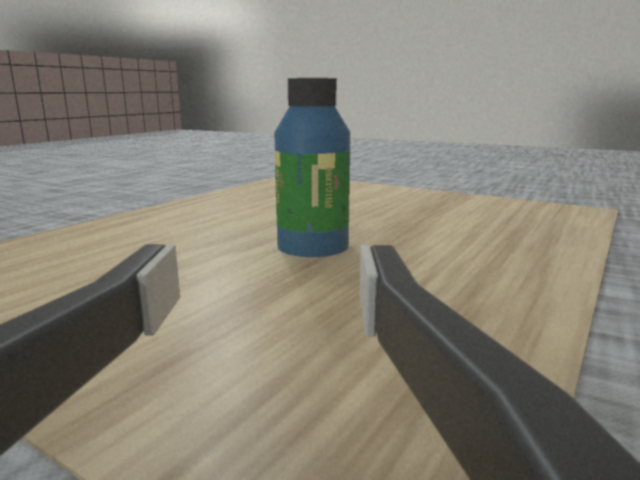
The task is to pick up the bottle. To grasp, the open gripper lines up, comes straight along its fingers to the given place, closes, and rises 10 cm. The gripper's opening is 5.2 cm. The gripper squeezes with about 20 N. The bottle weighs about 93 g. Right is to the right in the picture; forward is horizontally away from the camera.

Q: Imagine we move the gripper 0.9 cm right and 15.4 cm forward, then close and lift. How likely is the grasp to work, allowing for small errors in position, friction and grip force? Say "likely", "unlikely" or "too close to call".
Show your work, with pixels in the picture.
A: Open fingertips: (266, 178) and (355, 178)
Their height above the table: 4.3 cm
Way in: clear.
The fingers overlap it by 1.7 cm from their tips.
Width at the pads: 4.2 cm
Once gripped, the pads press on it about 15° from head-on.
Weight: about 93 g
Center of mass: (312, 176)
The pads can hold that.
Answer: likely
